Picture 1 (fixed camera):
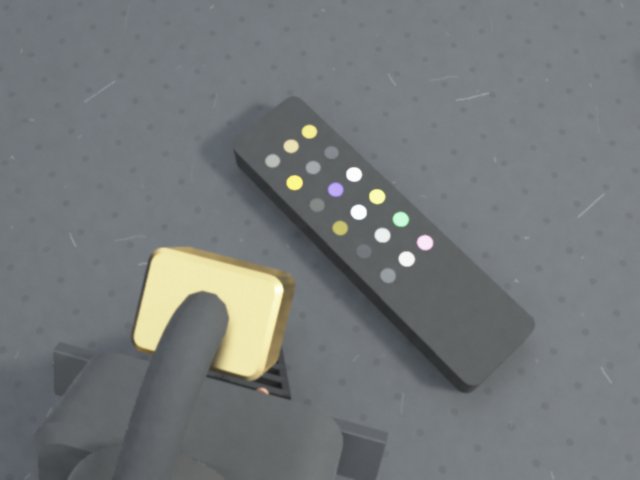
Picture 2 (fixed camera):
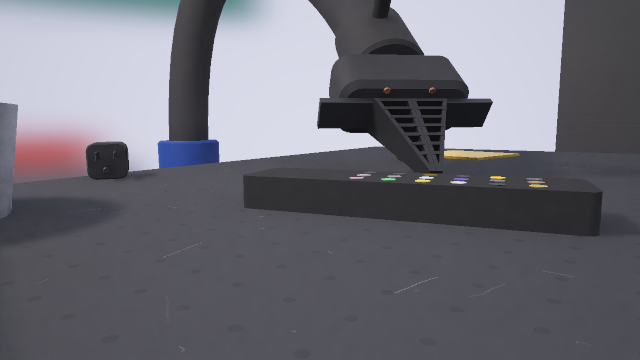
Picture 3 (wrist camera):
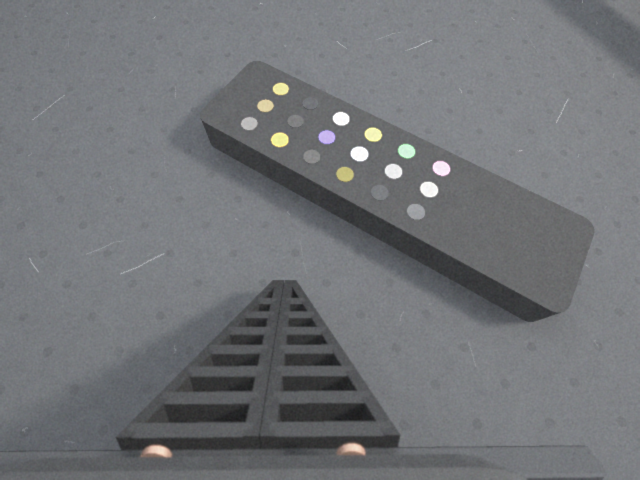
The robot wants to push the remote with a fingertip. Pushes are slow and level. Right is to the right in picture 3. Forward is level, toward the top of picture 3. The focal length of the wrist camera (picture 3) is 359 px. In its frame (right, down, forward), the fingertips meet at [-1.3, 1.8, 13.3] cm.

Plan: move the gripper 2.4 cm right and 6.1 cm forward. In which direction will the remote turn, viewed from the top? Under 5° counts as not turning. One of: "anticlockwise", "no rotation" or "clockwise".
clockwise

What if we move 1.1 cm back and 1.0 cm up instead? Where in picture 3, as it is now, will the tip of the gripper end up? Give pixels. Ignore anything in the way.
[281, 315]
